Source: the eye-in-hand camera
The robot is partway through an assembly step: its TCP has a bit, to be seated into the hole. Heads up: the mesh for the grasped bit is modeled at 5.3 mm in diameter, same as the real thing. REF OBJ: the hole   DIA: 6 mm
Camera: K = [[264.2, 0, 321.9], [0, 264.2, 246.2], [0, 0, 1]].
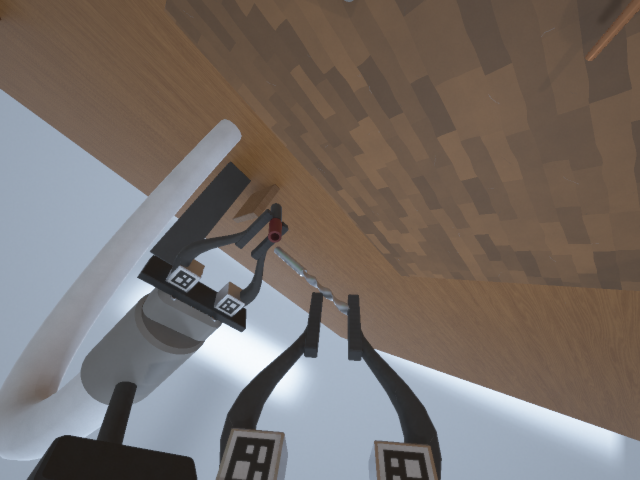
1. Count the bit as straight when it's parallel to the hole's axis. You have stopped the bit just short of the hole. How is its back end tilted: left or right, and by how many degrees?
Right, 31.7°
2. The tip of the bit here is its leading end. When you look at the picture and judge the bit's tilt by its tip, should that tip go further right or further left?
The tip should go further right.
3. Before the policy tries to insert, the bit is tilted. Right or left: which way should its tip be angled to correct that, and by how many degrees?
Right, 31.7 degrees
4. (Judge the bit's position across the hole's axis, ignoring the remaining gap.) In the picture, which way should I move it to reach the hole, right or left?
left
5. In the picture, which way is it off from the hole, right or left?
right
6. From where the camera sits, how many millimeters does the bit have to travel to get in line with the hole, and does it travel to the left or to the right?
1.8 mm, to the left
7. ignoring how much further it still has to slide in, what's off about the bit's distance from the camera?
it's too far
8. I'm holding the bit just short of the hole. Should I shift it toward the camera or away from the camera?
I should shift it toward the camera.
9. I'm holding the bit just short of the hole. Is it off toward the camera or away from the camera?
It's off away from the camera.
